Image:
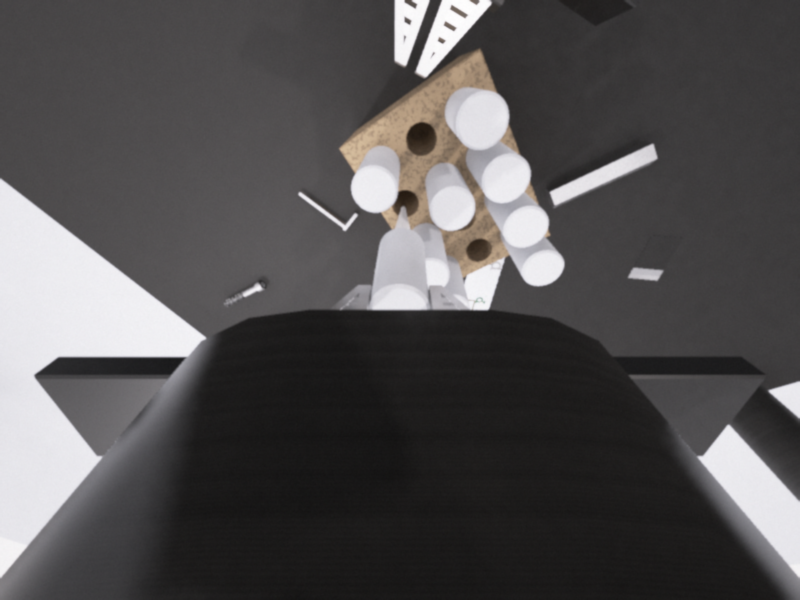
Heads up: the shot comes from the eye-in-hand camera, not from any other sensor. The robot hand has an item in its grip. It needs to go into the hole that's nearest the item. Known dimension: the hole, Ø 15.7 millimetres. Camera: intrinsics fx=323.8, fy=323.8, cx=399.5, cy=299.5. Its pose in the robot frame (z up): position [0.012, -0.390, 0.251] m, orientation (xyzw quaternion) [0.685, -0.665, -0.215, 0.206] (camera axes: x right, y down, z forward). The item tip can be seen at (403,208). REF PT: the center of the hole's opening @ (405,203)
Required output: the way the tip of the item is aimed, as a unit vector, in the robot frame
[0.00, 0.00, -1.00]

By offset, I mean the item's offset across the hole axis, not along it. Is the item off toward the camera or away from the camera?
away from the camera

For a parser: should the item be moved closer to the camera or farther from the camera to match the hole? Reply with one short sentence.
It should be moved closer to the camera.

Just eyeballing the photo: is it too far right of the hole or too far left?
It's too far left.

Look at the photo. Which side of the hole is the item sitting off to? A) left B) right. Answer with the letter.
A

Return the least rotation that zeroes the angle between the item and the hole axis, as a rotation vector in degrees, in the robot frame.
[0, 0, 0]

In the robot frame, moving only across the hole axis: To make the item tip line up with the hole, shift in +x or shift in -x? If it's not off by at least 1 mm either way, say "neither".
+x
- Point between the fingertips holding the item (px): (400,290)
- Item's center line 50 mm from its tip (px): (401,246)
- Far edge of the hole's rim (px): (404,217)
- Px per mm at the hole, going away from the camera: 1.8
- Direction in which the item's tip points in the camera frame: [0.02, -0.57, 0.82]
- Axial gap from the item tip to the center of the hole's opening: 2 mm
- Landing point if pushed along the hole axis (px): (403,206)
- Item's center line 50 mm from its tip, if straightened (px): (401,246)
